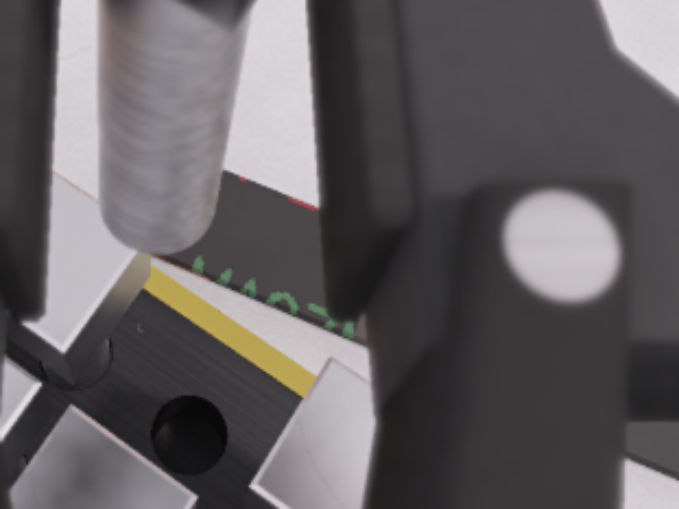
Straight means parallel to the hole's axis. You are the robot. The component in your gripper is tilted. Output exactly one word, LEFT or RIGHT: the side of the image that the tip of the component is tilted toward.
LEFT
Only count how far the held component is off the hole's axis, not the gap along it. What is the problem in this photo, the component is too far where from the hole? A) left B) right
A
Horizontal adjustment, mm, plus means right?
4 mm
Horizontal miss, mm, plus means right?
-4 mm
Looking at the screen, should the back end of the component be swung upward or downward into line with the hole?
downward
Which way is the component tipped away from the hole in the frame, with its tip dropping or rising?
dropping
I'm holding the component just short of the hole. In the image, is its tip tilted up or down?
Down
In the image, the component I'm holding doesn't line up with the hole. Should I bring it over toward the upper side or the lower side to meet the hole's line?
lower
